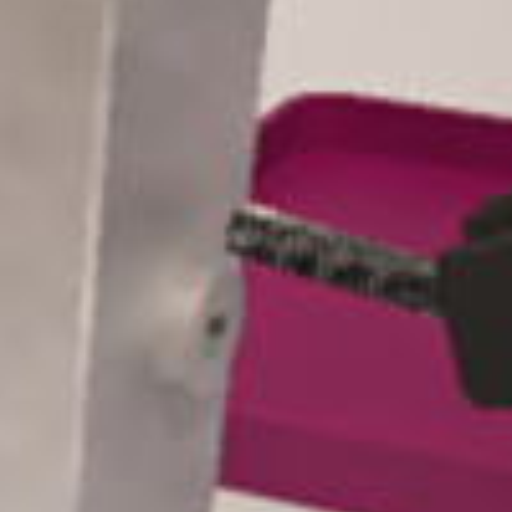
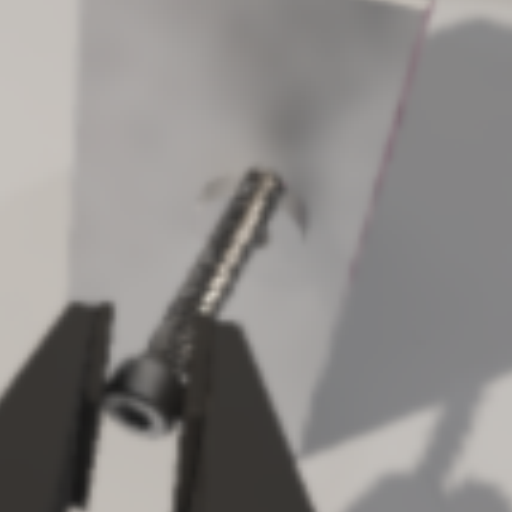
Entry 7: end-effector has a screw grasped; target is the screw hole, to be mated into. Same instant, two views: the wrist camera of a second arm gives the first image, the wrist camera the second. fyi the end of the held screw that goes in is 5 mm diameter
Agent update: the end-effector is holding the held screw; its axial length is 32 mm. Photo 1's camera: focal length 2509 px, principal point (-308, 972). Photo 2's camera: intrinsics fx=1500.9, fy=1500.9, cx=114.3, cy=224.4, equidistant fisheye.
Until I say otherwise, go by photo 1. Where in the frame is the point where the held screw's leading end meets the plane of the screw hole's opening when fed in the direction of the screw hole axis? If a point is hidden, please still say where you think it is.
(230, 226)
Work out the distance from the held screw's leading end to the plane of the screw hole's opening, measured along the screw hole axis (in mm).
1 mm
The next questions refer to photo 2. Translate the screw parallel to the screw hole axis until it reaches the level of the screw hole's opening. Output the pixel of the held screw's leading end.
(267, 177)
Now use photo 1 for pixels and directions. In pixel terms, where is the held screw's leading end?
(236, 228)
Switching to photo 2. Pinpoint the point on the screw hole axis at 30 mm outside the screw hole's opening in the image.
(185, 461)
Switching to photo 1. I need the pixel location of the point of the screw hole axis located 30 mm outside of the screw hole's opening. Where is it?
(509, 400)
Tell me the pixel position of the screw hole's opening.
(215, 333)
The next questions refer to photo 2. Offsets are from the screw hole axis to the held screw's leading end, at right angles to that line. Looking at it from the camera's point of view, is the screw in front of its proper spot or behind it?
front
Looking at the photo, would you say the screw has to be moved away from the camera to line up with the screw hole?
Yes
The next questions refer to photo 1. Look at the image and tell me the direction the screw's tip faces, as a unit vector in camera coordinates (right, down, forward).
[-0.69, -0.43, 0.58]
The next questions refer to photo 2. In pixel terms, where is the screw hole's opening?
(248, 234)
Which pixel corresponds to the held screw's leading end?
(266, 181)
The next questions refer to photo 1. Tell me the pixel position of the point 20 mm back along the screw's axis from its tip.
(413, 283)
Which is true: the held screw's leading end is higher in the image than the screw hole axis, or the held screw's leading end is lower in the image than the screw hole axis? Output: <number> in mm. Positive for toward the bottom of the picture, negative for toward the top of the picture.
-10
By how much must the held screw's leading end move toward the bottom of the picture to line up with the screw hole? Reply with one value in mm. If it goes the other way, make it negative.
10
